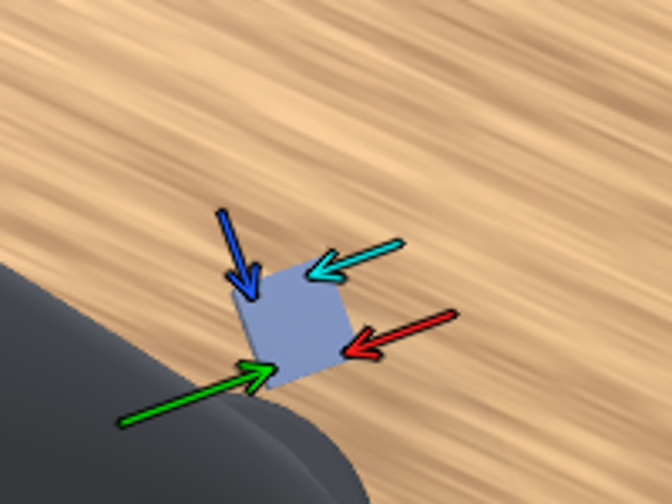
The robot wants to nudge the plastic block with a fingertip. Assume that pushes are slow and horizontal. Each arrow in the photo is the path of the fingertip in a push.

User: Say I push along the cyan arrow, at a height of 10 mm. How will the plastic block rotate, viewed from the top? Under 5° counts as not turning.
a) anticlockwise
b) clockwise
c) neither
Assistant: a

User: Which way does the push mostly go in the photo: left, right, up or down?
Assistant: left

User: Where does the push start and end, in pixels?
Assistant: From [399, 243] to [311, 275]
